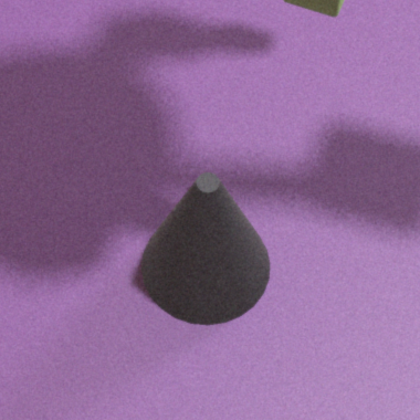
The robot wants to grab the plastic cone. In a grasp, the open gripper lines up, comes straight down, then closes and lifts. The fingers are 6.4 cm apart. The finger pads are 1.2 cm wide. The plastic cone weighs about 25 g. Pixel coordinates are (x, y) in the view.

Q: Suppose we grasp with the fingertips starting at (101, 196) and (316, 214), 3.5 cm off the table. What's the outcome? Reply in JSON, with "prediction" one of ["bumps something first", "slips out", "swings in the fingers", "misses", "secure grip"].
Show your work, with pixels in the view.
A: Way in: clear.
The fingers overlap it by 1.8 cm from their tips.
Width at the pads: 1.7 cm
Once gripped, the pads press on it about 20° from head-on.
Weight: about 25 g
Center of mass: (206, 243), 0.2 cm horizontally from the middle of where it's gripped
The pads can hold that.
Answer: {"prediction": "secure grip"}
